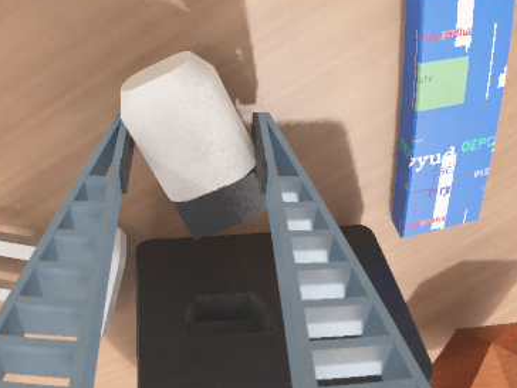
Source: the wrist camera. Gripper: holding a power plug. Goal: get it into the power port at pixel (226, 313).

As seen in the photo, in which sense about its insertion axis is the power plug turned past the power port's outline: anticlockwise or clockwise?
clockwise
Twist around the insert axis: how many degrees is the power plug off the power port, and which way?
4.7°, clockwise
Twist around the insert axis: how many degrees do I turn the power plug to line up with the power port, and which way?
4.7°, counterclockwise
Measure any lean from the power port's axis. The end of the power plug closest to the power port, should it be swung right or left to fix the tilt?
It should be swung left.
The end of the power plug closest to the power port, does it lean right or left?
It leans right.
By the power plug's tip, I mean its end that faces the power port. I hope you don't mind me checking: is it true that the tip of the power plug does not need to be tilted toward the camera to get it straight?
Yes
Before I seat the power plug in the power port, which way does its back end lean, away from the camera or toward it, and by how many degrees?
Away from the camera, by 5.5 degrees.
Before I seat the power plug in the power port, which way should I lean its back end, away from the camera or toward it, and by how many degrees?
Toward the camera, by 5.5 degrees.
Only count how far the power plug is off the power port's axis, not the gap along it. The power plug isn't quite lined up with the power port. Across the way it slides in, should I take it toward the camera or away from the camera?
toward
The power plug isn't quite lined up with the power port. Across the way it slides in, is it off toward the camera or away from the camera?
away
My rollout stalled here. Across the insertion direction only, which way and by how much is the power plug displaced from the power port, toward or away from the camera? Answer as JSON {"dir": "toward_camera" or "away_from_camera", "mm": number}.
{"dir": "away_from_camera", "mm": 17.4}
